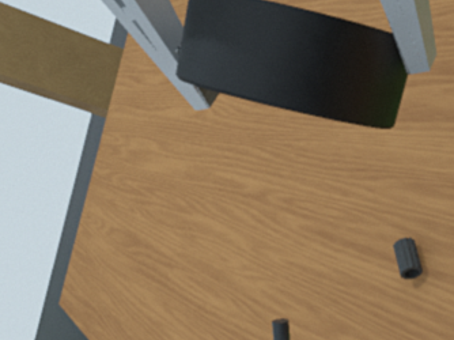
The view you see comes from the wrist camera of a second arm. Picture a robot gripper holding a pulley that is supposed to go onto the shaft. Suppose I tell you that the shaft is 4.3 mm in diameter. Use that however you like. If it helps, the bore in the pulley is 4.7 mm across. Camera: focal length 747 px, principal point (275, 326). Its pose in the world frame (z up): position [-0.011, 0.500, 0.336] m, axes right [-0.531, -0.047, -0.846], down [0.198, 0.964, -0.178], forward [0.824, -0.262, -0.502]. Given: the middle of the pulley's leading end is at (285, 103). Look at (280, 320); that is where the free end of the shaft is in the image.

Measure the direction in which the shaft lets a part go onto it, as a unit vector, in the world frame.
[0.37, 0.85, -0.37]

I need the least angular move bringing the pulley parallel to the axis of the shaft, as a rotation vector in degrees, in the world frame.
[-10, 9, 11]

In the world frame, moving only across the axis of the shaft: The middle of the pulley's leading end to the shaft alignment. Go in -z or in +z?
+z

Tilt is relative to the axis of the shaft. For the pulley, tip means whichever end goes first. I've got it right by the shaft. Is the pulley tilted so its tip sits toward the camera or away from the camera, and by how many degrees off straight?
Tip away from the camera, 4.2°

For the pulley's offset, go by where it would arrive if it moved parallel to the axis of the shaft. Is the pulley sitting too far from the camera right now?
Yes

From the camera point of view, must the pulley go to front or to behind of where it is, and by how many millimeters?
To front, 4.4 mm

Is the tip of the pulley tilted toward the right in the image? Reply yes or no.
no
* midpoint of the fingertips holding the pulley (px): (304, 85)
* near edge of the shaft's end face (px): (280, 323)
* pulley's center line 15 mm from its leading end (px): (299, 37)
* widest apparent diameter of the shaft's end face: 17 px
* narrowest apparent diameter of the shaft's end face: 4 px
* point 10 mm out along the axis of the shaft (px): (277, 281)
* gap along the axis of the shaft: 52.0 mm
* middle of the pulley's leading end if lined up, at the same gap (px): (263, 104)
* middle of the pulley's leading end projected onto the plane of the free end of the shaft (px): (300, 314)
